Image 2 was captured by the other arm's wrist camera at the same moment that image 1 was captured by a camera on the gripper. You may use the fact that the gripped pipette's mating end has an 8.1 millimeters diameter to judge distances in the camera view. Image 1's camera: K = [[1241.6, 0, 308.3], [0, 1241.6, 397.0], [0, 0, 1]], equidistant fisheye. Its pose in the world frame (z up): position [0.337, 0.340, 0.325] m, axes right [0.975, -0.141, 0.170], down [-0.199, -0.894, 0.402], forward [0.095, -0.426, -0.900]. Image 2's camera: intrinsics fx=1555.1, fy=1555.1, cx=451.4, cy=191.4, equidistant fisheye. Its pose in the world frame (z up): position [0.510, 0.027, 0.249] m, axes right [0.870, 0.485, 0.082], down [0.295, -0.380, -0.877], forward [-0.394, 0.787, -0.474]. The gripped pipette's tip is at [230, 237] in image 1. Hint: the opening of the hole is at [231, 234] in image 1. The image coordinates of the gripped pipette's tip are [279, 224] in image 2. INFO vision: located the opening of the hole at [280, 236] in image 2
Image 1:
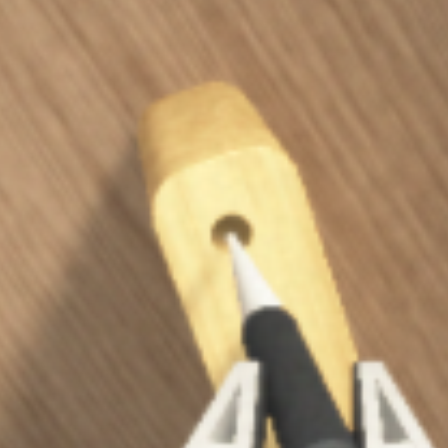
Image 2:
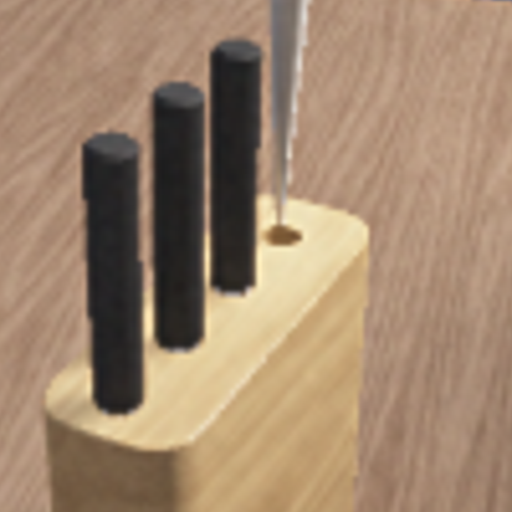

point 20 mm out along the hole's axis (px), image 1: [243, 263]
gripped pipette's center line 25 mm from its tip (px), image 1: [246, 275]
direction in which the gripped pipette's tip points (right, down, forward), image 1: [-0.17, -0.40, 0.90]
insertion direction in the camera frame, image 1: [-0.17, -0.40, 0.90]
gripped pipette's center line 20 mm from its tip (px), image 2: [282, 140]
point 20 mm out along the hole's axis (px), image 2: [283, 152]
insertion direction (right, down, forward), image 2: [-0.08, 0.88, 0.47]
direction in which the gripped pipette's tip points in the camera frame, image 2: [-0.09, 0.88, 0.48]
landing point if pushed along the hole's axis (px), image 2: [279, 234]
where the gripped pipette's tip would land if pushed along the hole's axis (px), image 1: [229, 233]
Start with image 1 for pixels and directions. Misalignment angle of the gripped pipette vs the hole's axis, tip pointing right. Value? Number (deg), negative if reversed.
0
